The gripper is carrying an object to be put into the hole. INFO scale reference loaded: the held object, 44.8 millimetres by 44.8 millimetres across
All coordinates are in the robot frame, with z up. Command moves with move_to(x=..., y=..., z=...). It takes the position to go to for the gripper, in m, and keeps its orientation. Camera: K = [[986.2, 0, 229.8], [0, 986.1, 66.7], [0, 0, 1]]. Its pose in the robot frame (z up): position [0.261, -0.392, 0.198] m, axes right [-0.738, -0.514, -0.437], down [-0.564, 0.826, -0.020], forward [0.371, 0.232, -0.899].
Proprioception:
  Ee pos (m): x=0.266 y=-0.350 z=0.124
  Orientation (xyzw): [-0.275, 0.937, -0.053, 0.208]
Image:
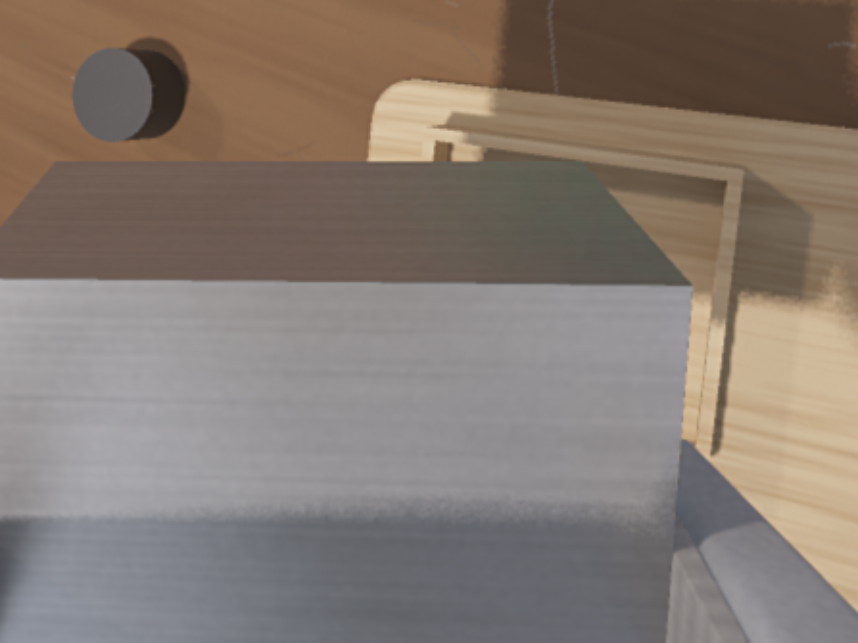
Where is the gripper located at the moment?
x=0.266 y=-0.350 z=0.124

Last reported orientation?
[-0.275, 0.937, -0.053, 0.208]

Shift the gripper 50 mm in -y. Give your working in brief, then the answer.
Now at x=0.266 y=-0.350 z=0.124
Move by x=0.000 y=-0.050 z=0.000
x: 0.266 + 0.000 = 0.266
y: -0.350 - 0.050 = -0.400
z: 0.124 + 0.000 = 0.124
Answer: move_to(x=0.266, y=-0.400, z=0.124)

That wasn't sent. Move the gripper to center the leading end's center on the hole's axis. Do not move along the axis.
move_to(x=0.255, y=-0.348, z=0.124)
